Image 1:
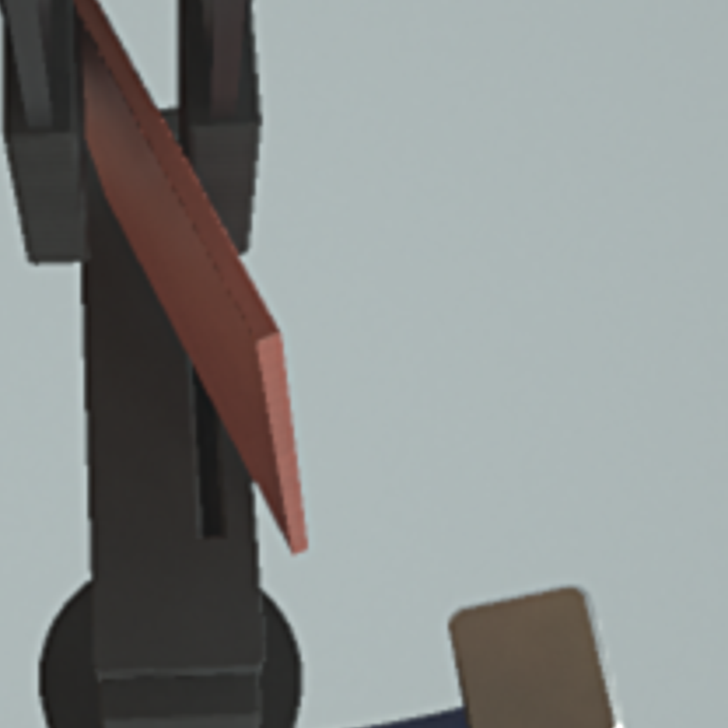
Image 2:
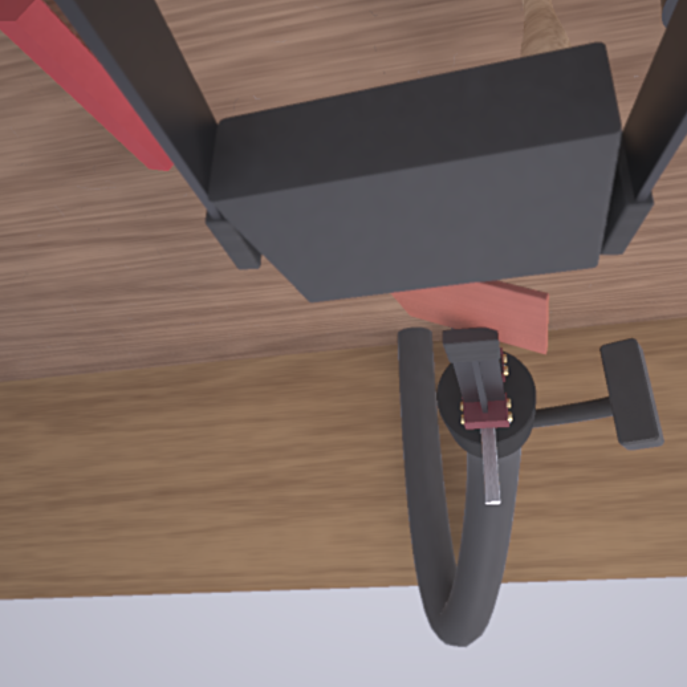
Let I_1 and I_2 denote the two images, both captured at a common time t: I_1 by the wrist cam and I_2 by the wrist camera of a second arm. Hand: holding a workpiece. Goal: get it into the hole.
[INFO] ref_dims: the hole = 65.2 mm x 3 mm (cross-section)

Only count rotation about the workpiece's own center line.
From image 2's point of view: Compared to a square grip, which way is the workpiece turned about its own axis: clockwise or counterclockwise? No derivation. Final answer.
Clockwise
